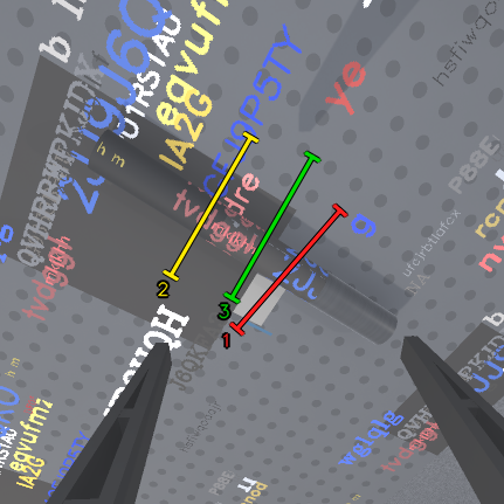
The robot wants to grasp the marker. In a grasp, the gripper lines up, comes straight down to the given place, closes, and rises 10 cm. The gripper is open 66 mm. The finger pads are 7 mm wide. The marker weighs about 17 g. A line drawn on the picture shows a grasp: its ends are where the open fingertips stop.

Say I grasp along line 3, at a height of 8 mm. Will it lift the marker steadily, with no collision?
Yes
